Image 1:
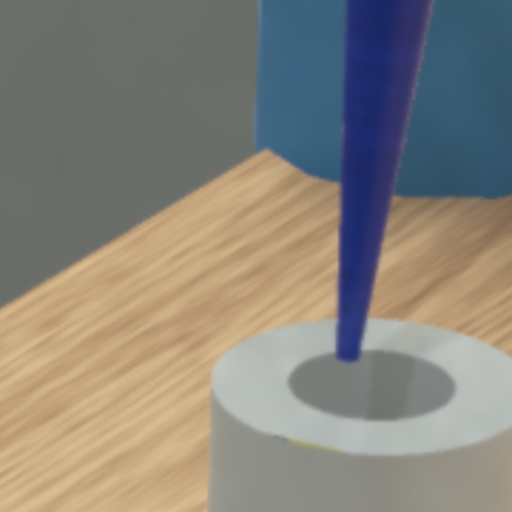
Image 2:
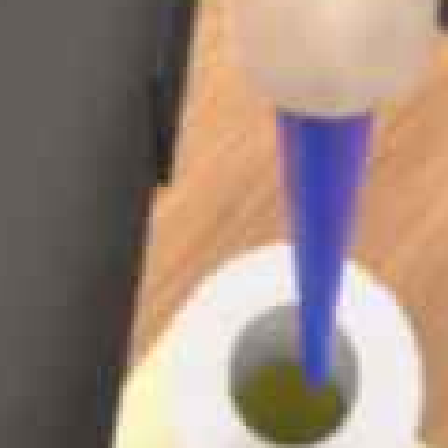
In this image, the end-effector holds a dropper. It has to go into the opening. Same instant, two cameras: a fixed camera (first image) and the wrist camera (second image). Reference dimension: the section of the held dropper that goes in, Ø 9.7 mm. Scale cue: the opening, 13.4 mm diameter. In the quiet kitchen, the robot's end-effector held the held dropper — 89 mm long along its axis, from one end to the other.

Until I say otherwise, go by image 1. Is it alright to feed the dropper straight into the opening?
No. Swing the dropper's rear end 4° left, pivoting on its bottom. Shift the dropper 2.0 mm right. Then guide it straight in.
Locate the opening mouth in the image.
x=371, y=384
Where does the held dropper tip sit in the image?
x=347, y=356
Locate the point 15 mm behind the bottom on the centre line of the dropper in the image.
x=367, y=187
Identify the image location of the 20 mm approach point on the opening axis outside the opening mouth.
x=382, y=153
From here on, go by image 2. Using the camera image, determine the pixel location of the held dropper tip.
x=314, y=371
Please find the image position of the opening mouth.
x=294, y=372
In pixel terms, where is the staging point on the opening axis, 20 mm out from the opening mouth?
x=308, y=268
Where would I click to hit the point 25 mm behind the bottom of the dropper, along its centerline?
x=320, y=223
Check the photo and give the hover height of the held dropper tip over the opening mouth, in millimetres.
2.2
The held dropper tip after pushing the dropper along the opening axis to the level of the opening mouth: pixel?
x=313, y=381
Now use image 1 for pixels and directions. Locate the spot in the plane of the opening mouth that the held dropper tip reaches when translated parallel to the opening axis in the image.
x=346, y=381
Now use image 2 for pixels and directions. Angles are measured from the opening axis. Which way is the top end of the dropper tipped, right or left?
It's tipped left.
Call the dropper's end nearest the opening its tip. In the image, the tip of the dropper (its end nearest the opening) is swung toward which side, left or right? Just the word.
right
